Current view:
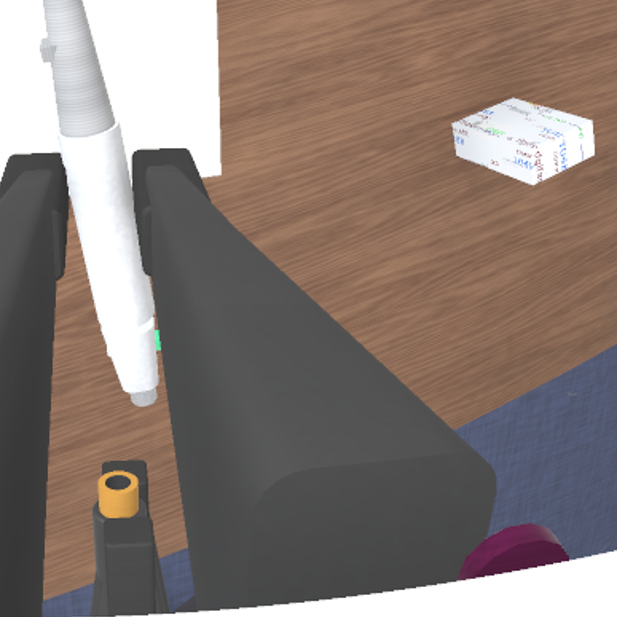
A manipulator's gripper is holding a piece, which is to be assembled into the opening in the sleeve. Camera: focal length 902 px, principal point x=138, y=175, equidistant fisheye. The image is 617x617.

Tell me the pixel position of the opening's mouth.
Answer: x=118, y=482
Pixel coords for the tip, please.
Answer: x=144, y=398
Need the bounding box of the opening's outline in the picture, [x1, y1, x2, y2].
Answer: [105, 475, 130, 489]
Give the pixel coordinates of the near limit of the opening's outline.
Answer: x=118, y=489
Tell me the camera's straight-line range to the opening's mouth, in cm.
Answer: 18.4 cm
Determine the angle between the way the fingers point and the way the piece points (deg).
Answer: 82
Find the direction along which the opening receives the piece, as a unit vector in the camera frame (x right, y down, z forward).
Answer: [0.02, 0.96, 0.28]
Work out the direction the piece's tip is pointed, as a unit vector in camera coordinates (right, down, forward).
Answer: [0.17, 0.90, 0.41]
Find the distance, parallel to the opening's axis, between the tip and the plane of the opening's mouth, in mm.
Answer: 27 mm
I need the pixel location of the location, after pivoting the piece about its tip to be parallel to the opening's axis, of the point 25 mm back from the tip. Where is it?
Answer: x=141, y=265
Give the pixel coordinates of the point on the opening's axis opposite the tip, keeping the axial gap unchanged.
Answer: x=112, y=363
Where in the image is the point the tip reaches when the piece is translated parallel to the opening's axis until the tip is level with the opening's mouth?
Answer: x=147, y=522
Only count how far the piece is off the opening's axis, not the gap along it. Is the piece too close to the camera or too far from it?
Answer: Too close
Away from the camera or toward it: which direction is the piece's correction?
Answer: Away from the camera.
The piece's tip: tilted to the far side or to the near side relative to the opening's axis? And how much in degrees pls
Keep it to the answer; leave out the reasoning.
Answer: 8° to the far side
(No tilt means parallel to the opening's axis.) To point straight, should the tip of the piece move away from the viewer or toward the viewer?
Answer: toward
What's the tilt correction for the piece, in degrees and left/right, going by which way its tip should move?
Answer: 8° left
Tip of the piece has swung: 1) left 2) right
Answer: 2
